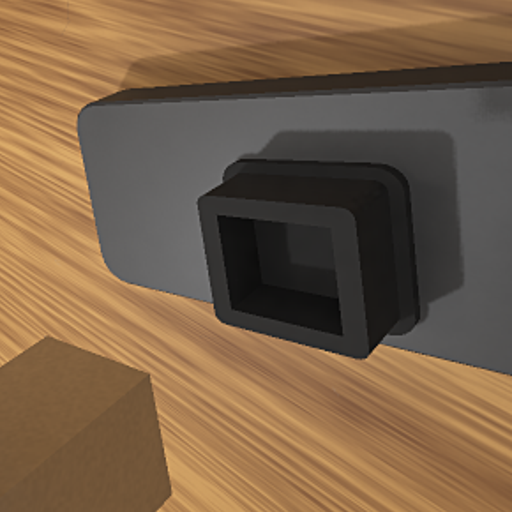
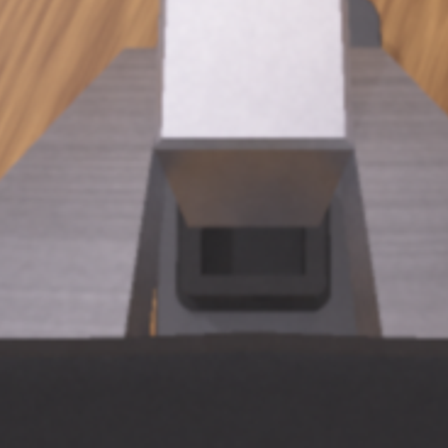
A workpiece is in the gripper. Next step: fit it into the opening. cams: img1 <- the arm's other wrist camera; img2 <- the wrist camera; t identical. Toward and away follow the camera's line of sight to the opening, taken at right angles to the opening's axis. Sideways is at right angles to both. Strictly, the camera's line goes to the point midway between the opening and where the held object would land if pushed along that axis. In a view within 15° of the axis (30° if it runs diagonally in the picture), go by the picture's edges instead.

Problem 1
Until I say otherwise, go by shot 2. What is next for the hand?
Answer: It's lined up and straight, so slide it straight in.
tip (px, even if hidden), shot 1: x=109, y=406
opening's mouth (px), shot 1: x=276, y=272
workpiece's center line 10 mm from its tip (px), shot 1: x=53, y=453
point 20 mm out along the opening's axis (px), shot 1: x=206, y=331
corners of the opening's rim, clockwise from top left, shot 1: x=216, y=214, x=330, y=227, x=343, y=336, x=231, y=309
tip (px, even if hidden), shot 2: x=253, y=163
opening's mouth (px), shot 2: x=253, y=223
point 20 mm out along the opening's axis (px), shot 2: x=253, y=200
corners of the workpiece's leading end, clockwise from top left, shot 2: x=196, y=107, x=310, y=107, x=312, y=220, x=194, y=220
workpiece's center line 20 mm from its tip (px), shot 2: x=253, y=115
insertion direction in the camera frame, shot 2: [0.00, 0.31, 0.95]
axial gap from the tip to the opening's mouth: 40.5 mm
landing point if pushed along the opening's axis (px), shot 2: x=253, y=220
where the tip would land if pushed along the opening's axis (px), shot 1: x=273, y=271
